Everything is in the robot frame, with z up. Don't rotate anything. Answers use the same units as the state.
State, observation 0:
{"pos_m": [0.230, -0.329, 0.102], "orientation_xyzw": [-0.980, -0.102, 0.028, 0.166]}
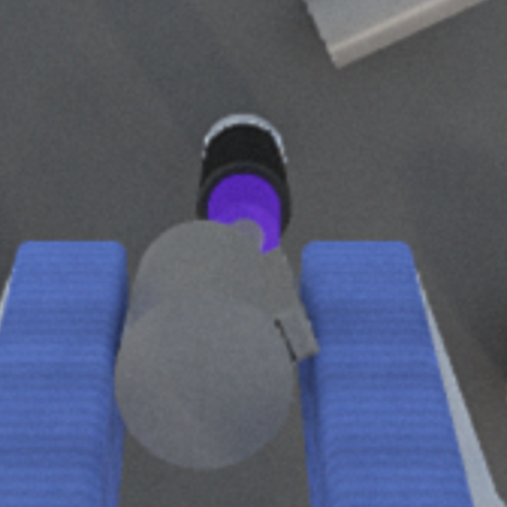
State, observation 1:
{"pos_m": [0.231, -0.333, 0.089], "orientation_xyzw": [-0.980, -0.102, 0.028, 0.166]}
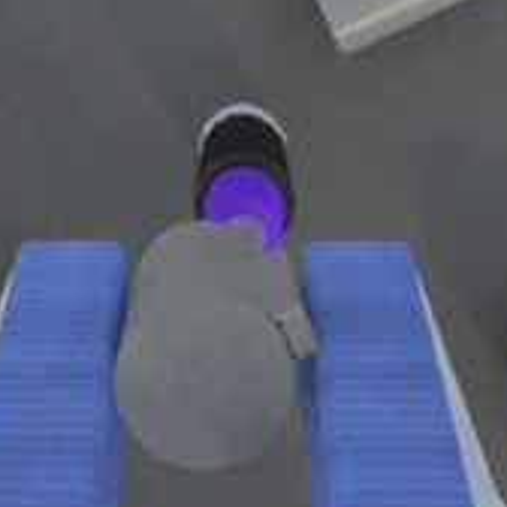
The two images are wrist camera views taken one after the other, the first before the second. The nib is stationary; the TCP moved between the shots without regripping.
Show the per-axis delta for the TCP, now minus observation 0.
[0.001, -0.004, -0.013]
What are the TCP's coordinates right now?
[0.231, -0.333, 0.089]
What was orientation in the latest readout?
[-0.980, -0.102, 0.028, 0.166]
